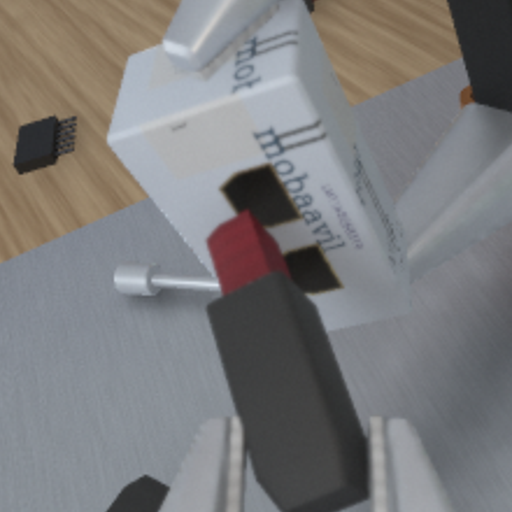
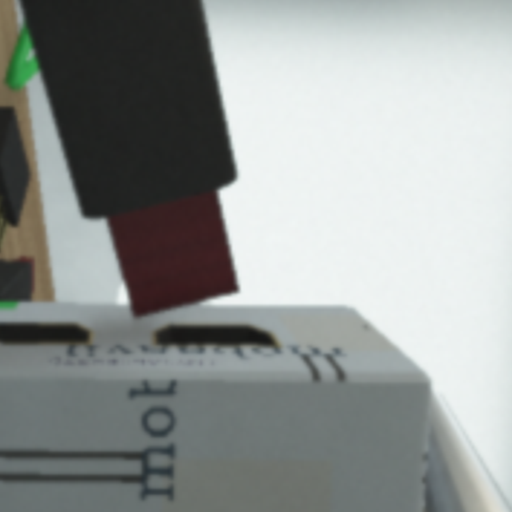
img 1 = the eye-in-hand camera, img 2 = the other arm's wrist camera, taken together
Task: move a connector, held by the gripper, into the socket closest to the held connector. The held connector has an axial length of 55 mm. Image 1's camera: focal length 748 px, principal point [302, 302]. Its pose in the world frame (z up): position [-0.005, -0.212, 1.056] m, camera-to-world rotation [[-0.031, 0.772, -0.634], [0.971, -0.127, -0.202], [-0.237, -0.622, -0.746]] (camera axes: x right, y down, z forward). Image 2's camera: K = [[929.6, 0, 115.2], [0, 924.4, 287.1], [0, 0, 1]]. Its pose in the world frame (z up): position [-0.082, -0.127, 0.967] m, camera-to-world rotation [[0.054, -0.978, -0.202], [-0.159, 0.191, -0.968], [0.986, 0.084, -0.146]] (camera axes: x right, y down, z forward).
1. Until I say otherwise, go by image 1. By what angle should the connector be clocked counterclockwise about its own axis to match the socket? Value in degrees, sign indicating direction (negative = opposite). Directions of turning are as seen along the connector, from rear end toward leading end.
-1
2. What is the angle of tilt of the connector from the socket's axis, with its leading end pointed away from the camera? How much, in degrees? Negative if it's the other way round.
-6
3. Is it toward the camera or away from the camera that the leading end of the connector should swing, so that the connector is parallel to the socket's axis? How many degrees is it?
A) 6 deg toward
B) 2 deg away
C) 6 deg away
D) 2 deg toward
C
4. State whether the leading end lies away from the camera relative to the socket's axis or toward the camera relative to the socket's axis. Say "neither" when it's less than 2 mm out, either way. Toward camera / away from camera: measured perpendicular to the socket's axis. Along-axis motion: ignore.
Away
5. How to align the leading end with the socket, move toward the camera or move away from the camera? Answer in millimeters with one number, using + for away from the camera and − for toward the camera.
-6.0
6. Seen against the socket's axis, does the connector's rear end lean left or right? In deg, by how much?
Right, 20 deg
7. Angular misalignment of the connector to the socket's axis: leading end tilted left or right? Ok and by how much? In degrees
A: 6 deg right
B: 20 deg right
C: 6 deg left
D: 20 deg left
D
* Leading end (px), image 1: [240, 237]
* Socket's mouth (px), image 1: [259, 199]
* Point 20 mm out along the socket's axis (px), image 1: [253, 280]
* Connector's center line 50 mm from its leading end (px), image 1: [320, 478]
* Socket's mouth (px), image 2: [213, 334]
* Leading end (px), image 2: [183, 289]
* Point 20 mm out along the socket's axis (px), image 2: [217, 183]
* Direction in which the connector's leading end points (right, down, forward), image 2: [0.25, 0.87, 0.42]
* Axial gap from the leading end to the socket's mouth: 4.9 mm
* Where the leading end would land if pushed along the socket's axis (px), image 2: [182, 324]
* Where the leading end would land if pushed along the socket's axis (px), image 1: [241, 219]
